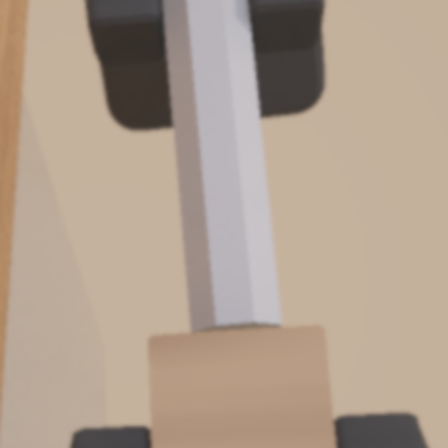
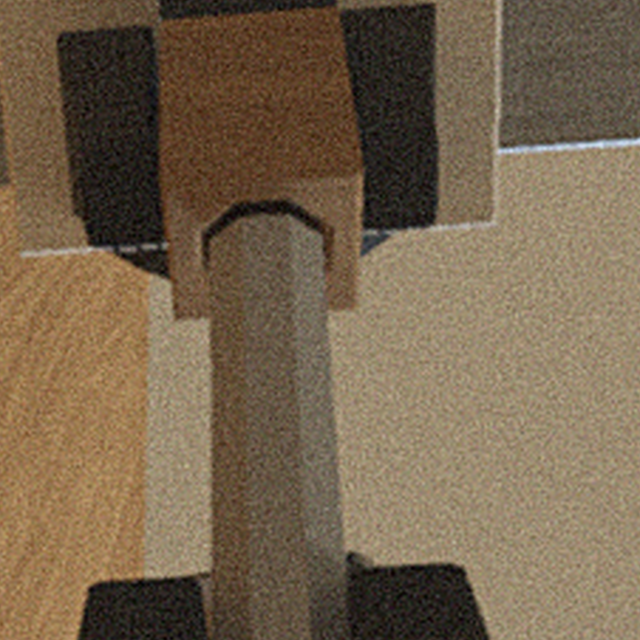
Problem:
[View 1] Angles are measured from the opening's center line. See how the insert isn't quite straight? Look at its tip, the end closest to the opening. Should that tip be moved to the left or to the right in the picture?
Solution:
Left
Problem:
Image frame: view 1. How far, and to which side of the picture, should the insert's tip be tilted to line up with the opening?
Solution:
2° to the left
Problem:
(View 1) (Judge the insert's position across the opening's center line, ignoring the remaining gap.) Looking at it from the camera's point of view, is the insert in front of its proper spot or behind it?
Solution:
behind
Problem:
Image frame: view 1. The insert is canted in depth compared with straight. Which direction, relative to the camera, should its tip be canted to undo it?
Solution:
Toward the camera
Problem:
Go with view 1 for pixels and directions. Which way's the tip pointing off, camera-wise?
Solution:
Away from the camera.
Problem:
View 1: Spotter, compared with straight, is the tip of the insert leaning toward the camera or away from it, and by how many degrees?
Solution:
Away from the camera, 4°
